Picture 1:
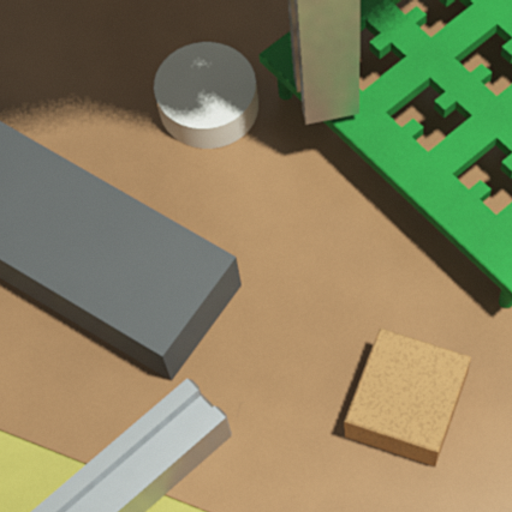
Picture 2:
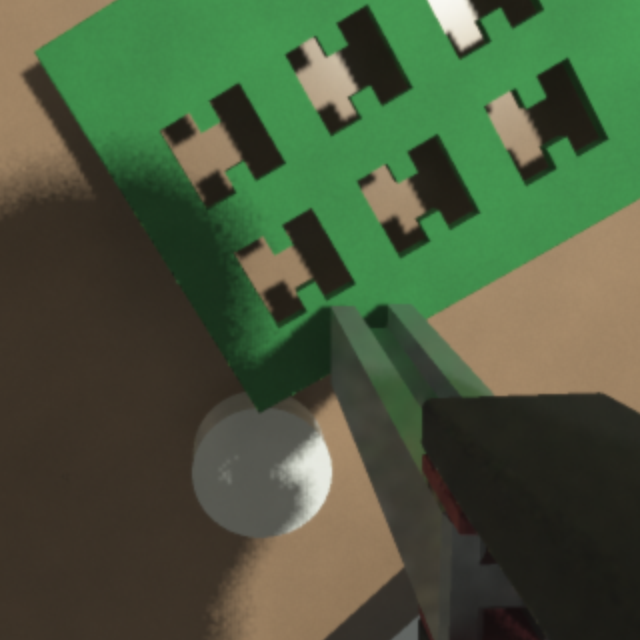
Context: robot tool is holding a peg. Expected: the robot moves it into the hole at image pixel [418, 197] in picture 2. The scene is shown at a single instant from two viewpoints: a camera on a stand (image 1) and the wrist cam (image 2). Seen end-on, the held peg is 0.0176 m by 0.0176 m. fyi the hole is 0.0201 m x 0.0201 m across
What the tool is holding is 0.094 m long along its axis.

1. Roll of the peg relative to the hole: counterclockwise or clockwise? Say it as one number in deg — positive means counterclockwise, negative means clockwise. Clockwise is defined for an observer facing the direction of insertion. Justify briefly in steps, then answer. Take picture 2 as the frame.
Across its leading end, its midline runs from (334, 343) to (405, 341)
Matched to the hole, that would run from (339, 359) to (400, 324)
So it's rolled about 29° clockwise
So: -29
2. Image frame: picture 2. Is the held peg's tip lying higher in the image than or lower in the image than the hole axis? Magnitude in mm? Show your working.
Leading end at (369, 342), hole at (418, 197)
Gap along the axis ≈ 3.7 mm
Pushed straight in, it lands at (366, 337)
Its miss has a component of 140.4 px toward the bottom of the picture
Scale that way ≈ 4.41 px/mm
Offset = 140.4 / 4.41 = 31.8 mm
So: Lower, 31.8 mm
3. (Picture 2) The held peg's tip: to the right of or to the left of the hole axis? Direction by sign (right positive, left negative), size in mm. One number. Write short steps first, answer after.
Leading end at (369, 342), hole at (418, 197)
Gap along the axis ≈ 3.7 mm
Pushed straight in, it lands at (366, 337)
Its miss has a component of 46.1 px left
Scale that way ≈ 4.5 px/mm
Offset = 46.1 / 4.5 = 10.2 mm
So: -10.2
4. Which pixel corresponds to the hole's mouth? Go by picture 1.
(429, 113)
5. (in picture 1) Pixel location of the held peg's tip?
(326, 97)
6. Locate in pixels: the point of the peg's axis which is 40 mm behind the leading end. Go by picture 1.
(323, 19)
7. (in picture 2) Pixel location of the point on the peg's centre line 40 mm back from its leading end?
(411, 409)
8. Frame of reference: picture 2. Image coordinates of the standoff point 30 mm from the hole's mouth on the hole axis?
(457, 217)
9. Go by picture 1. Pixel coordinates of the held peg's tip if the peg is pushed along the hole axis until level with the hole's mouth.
(327, 104)
